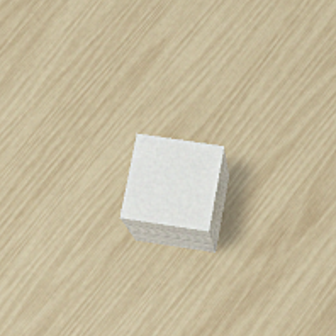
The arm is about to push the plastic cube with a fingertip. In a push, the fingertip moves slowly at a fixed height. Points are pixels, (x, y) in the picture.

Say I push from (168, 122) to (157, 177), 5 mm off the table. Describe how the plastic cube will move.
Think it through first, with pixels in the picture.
In the picture, it goes mostly down.
The center of mass is at (177, 195). Projected to the push's height, it's at (181, 205).
The push's line passes left of the center of mass.
Pushing down, left of the center of mass, turns it counterclockwise.
Answer: It slides, and turns counterclockwise by about 10° (seen from above).
